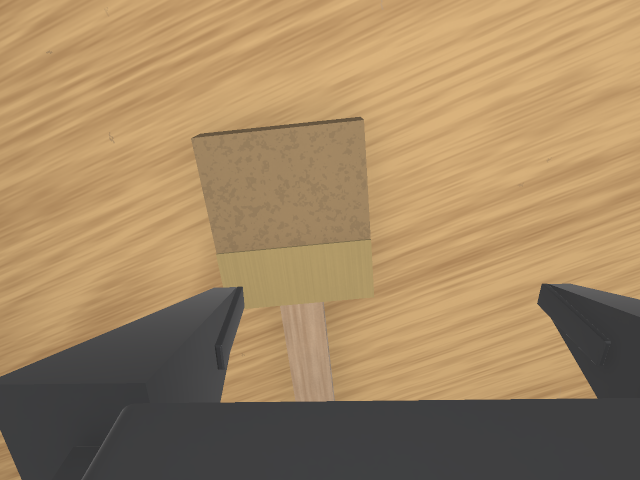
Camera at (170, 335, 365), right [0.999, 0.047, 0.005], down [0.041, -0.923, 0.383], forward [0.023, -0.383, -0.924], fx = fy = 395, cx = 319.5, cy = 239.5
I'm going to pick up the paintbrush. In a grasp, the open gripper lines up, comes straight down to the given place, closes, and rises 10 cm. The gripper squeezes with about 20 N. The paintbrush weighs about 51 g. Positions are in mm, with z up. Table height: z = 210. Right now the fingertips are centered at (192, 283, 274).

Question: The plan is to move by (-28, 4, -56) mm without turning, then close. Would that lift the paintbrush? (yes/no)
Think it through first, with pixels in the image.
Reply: Open fingertips: (195, 211) and (395, 209)
Their height above the table: 8 mm
Way in: clear.
The fingers overlap it by 4 mm from their tips.
Width at the pads: 61 mm
Once gripped, the pads press on it head-on.
Weight: about 51 g
Center of mass: (299, 279), 32 mm horizontally from the middle of where it's gripped
The pads can hold that.
Answer: yes

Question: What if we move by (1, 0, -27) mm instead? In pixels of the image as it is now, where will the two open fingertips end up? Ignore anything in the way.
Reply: (261, 254) and (500, 251)

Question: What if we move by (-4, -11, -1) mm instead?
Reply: (231, 329) and (512, 326)
